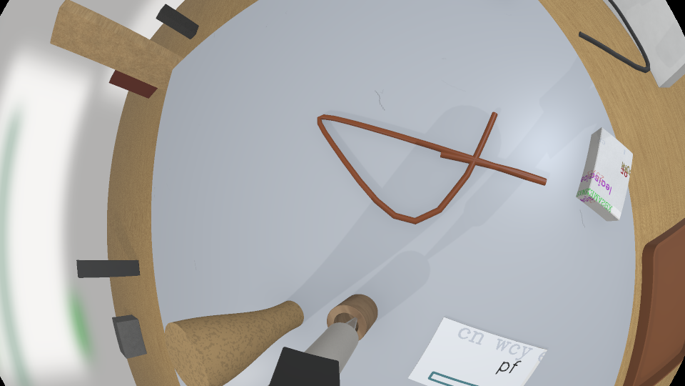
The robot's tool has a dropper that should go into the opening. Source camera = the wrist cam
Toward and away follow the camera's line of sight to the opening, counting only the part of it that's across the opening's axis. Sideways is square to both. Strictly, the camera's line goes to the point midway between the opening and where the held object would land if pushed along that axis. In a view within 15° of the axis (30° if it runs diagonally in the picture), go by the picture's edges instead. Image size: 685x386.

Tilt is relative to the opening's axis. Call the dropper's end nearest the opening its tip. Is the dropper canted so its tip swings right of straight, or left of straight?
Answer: Left

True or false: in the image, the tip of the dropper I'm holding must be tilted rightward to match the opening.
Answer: True

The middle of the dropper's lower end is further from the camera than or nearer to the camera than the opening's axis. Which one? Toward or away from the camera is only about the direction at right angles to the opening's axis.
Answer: Nearer
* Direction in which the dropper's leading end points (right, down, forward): [0.33, 0.10, 0.94]
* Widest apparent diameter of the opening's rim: 26 px
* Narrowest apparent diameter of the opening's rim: 22 px
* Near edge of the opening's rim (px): (354, 316)
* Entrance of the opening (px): (345, 324)
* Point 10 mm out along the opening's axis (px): (339, 331)
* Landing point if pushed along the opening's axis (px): (355, 318)
